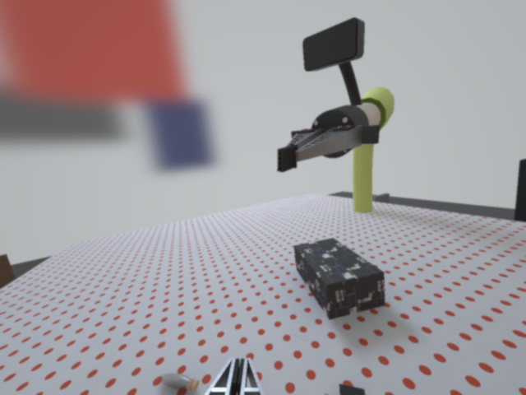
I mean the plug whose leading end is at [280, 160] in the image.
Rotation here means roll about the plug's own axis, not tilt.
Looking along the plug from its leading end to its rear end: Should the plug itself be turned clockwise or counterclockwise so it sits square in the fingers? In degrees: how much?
6° counterclockwise
